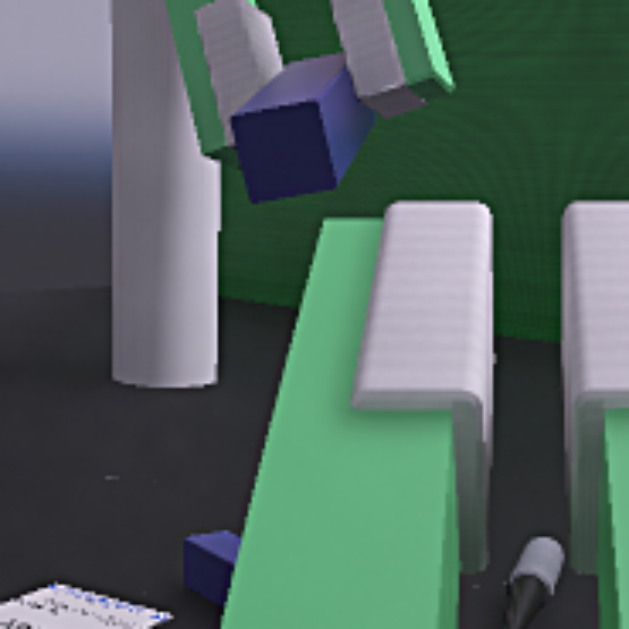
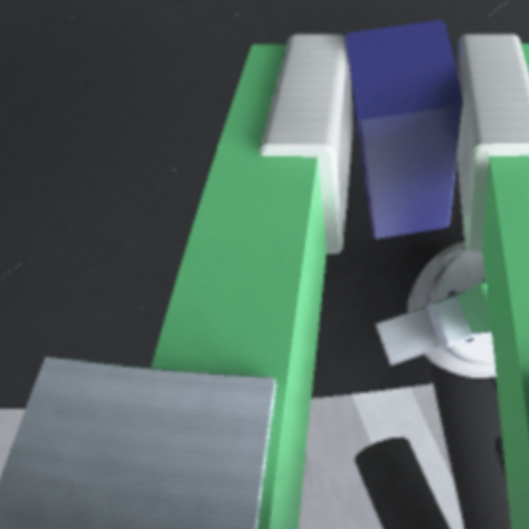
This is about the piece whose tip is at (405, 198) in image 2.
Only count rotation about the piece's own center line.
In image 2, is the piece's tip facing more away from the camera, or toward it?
away

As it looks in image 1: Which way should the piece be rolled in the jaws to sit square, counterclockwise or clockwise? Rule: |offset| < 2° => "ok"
counterclockwise

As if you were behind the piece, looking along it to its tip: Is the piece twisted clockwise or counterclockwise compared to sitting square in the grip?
counterclockwise
